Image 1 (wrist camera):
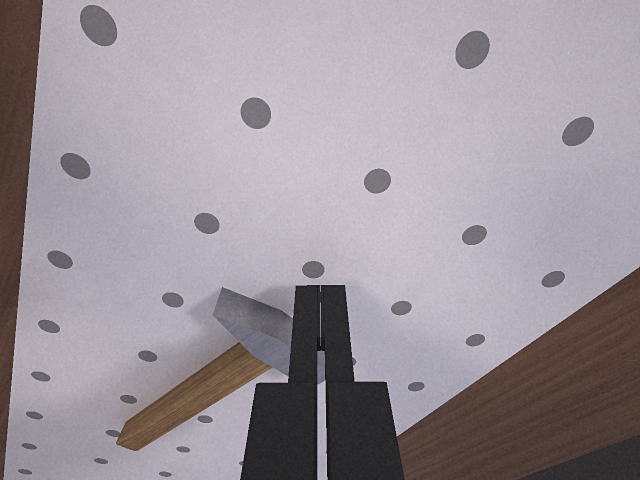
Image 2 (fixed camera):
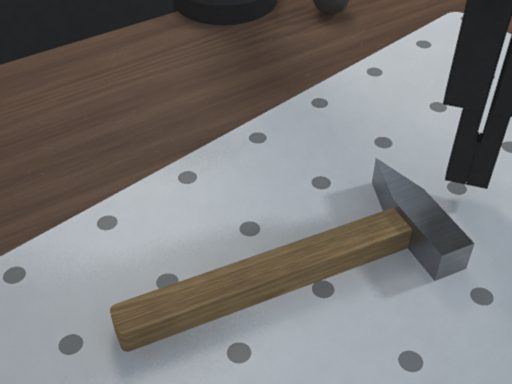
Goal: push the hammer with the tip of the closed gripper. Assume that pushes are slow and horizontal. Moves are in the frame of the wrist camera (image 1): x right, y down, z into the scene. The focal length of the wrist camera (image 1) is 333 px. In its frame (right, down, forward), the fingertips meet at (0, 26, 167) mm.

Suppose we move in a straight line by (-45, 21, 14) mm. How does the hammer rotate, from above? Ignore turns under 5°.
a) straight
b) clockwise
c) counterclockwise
c
